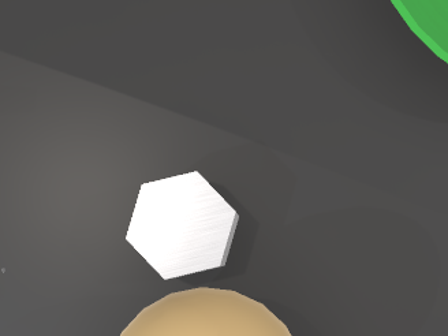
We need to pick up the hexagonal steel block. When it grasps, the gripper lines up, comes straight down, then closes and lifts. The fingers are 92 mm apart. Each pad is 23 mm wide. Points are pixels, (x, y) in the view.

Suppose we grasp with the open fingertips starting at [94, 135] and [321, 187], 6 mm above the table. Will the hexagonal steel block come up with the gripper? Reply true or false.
false
